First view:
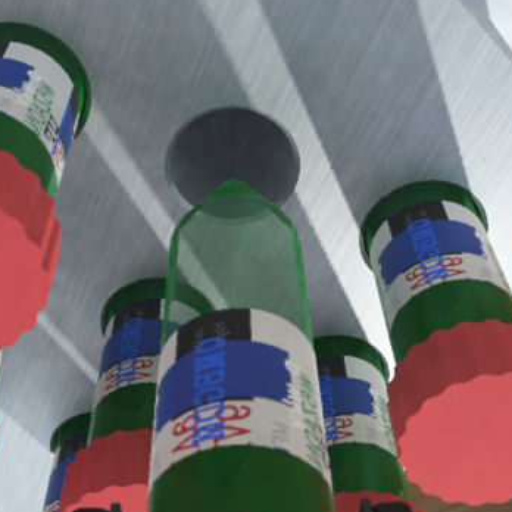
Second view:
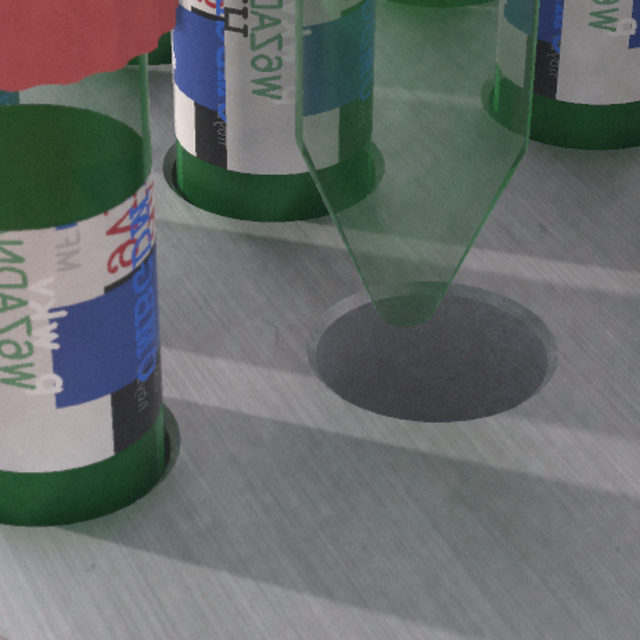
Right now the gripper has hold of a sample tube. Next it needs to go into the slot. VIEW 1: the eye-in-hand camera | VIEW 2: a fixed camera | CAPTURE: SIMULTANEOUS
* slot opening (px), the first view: [232, 168]
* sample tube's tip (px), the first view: [234, 192]
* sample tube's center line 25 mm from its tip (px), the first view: [235, 259]
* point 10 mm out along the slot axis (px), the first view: [232, 192]
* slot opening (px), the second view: [431, 348]
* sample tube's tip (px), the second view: [404, 312]
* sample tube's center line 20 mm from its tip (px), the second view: [411, 155]
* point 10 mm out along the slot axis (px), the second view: [435, 273]
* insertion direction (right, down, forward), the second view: [0.00, 0.78, 0.63]
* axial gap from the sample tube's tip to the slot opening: 3.2 mm
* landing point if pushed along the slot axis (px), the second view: [404, 335]
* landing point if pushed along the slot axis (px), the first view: [233, 184]
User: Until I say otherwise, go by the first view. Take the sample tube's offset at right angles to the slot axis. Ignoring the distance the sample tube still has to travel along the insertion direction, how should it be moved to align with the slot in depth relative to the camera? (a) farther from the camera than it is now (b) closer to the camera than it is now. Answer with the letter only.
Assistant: b
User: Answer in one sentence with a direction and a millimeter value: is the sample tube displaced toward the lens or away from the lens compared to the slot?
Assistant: It is displaced 4.0 mm away from the lens.
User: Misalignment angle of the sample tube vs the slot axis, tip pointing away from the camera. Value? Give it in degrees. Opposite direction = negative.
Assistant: 0
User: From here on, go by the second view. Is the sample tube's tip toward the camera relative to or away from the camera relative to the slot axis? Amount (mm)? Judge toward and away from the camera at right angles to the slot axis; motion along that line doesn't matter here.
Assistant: 2.4 mm away
